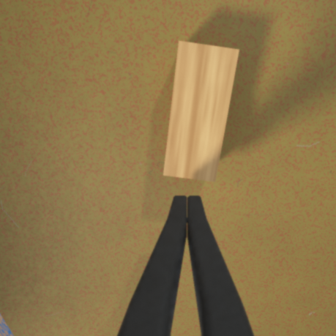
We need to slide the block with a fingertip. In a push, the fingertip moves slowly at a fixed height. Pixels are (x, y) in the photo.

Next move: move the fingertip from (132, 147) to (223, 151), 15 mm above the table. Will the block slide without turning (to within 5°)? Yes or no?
No
